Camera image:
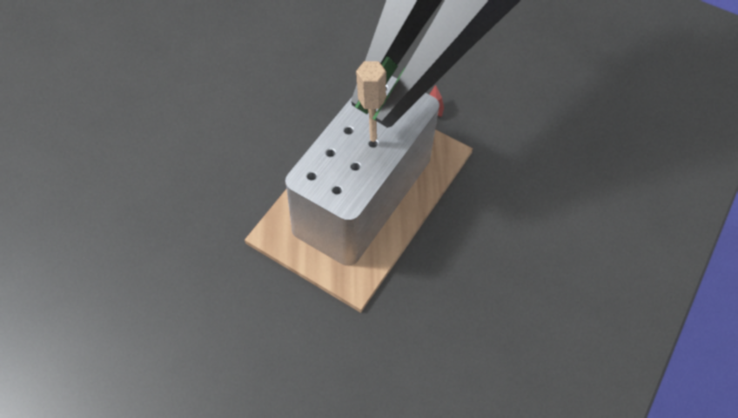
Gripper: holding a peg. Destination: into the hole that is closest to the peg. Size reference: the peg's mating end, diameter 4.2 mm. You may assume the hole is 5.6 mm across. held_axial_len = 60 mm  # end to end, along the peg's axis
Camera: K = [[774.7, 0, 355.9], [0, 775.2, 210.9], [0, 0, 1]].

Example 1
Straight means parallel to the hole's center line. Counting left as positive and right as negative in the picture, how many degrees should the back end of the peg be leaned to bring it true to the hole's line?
-2.9°
